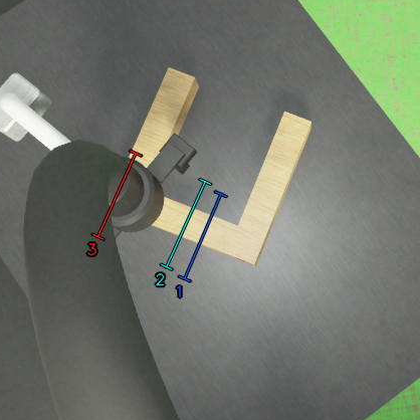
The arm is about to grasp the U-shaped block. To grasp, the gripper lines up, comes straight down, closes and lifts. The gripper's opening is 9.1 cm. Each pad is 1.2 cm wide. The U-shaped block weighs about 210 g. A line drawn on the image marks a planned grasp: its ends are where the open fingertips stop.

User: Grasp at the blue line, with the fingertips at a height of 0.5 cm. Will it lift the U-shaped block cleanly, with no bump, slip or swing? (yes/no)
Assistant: yes
